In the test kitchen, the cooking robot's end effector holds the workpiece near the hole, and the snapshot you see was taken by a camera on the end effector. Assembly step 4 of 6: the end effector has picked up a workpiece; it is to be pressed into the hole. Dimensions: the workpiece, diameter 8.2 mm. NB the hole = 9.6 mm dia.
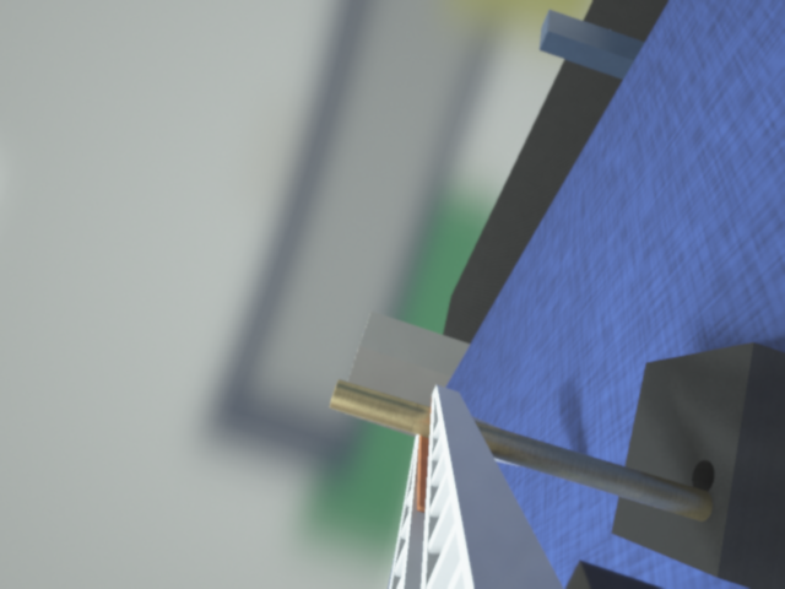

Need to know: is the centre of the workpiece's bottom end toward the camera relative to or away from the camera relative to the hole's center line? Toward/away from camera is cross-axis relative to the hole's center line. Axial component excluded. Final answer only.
Toward
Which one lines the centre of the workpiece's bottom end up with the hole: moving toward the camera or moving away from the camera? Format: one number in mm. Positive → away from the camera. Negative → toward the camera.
3
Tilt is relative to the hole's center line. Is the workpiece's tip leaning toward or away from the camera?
It's leaning toward the camera.
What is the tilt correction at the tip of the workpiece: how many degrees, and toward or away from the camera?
2° away from the camera
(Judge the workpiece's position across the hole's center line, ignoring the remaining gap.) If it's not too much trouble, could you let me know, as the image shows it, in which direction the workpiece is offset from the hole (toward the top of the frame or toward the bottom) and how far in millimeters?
Toward the bottom of the frame, 8 mm
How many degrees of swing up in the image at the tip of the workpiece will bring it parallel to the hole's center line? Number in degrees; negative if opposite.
-1
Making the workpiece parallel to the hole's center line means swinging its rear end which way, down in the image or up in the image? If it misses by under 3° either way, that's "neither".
neither
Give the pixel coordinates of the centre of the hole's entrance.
[703, 476]
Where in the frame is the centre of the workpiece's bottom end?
[702, 505]
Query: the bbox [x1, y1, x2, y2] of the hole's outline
[692, 459, 714, 494]
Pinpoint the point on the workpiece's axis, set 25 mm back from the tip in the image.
[615, 479]
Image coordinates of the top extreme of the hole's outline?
[706, 460]
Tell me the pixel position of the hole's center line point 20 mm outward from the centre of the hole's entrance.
[636, 454]
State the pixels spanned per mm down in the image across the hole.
3.6
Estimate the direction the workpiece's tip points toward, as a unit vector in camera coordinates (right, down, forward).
[0.96, 0.29, -0.01]
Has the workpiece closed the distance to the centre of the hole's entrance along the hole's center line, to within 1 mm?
Yes
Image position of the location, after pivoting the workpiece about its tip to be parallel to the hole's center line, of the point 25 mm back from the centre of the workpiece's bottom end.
[616, 477]
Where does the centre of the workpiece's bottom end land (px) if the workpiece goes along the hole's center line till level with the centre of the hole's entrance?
[703, 506]
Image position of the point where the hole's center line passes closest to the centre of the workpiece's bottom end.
[702, 476]
